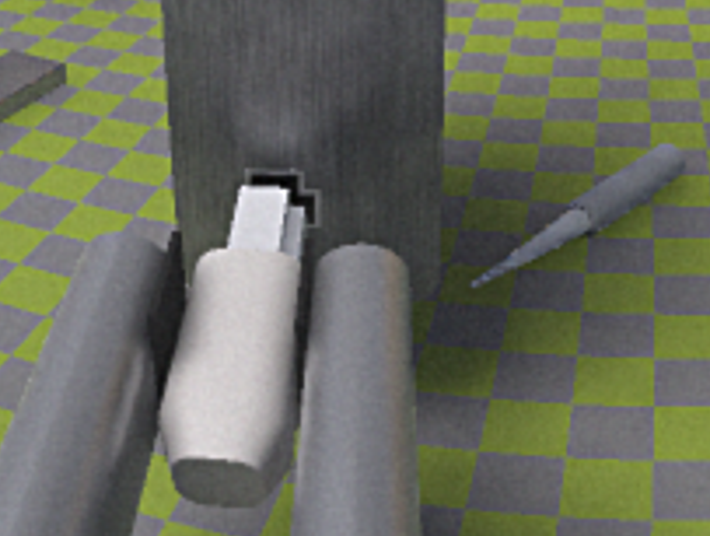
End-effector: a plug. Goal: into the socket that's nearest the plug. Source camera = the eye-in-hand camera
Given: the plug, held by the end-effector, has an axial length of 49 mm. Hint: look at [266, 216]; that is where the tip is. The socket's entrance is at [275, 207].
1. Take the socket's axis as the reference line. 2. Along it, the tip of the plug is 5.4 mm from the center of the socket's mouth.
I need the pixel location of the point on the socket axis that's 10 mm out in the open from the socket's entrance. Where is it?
[269, 244]
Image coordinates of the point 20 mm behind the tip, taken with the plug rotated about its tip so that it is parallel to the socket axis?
[252, 296]
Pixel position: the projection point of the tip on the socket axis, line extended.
[272, 227]
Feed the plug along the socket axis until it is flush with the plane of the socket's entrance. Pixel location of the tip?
[270, 197]
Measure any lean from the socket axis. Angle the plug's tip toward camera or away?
away
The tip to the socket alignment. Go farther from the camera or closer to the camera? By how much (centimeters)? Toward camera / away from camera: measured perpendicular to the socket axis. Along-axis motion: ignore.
0.18 cm farther
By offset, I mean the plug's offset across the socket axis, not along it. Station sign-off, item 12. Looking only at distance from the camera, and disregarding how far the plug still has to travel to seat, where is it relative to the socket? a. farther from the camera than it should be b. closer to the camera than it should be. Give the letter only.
b
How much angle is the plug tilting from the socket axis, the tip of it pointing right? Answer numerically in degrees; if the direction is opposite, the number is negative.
0
